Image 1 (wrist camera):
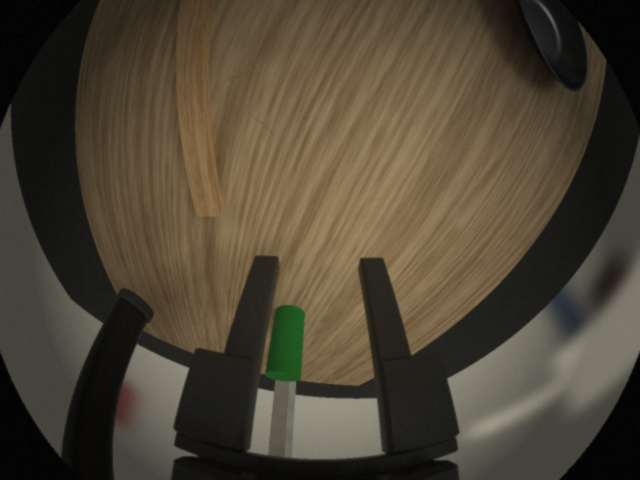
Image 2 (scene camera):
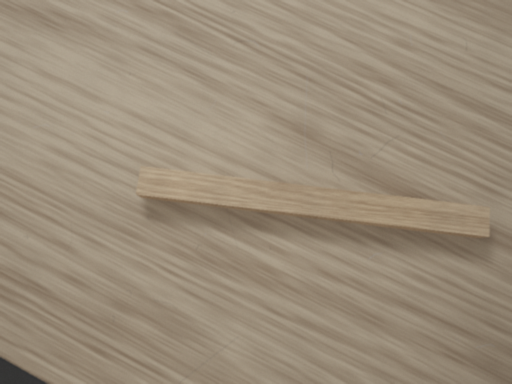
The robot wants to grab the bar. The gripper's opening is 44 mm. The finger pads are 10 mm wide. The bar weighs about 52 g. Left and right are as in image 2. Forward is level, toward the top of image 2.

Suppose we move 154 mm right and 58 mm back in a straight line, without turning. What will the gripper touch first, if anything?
The plastic cylinder
